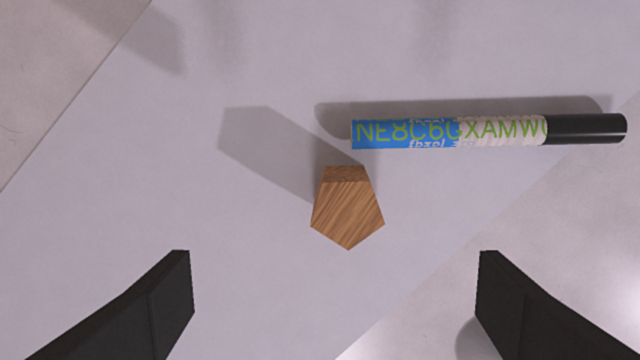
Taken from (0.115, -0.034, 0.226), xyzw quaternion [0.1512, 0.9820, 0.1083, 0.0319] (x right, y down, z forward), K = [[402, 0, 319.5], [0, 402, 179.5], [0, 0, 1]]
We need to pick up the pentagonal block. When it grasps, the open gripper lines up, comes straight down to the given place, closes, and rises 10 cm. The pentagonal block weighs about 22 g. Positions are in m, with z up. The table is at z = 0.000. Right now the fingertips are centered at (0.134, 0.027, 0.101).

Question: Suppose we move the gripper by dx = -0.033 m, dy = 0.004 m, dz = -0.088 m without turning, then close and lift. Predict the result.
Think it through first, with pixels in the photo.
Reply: Open fingertips: (305, 197) and (482, 196)
Their height above the table: 0.012 m
Way in: clear.
The fingers overlap it by 0.029 m from their tips.
Width at the pads: 0.034 m
Once gripped, the pads press on it head-on.
Weight: about 22 g
Center of mass: (345, 201), 0.001 m horizontally from the middle of where it's gripped
The pads can hold that.
Answer: It's held firmly, and lifts cleanly.
